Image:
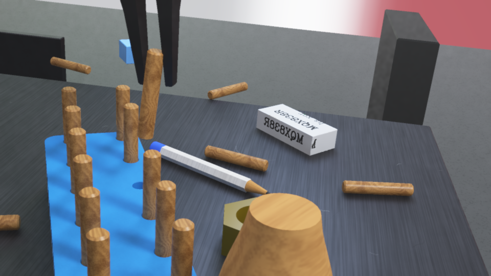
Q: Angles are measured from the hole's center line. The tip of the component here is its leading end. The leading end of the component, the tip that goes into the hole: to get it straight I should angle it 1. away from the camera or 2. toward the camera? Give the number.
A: 2
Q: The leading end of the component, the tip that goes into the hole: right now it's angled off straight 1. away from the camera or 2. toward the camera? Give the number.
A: 1
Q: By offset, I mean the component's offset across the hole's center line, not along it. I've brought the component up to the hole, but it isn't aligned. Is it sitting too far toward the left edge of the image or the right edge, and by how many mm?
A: The right edge, 2.3 mm
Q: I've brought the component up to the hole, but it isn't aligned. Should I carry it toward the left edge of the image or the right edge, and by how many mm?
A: The left edge, 2.3 mm
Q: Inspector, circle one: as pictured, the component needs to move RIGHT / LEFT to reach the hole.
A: Left
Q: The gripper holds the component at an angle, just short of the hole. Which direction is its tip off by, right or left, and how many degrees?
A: Left, 6 degrees
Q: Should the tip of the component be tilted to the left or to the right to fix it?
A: The tip should be tilted to the right.
